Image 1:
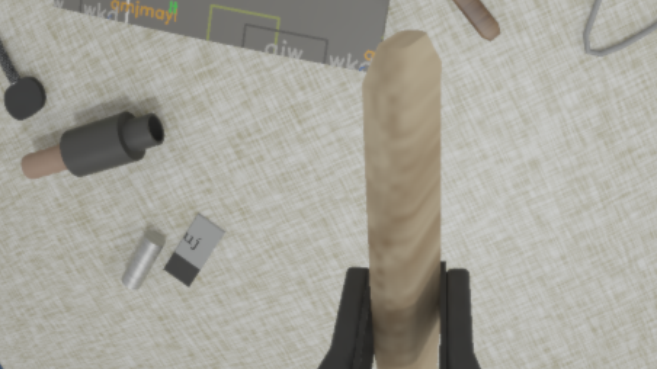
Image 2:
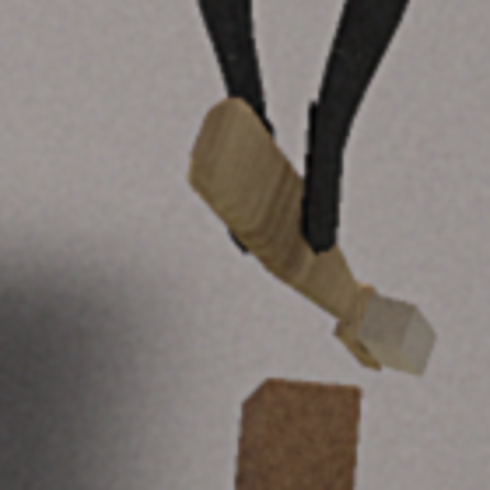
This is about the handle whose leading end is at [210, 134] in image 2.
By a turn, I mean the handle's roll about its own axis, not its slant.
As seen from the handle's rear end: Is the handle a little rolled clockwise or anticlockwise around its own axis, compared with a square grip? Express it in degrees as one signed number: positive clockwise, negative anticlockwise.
-17
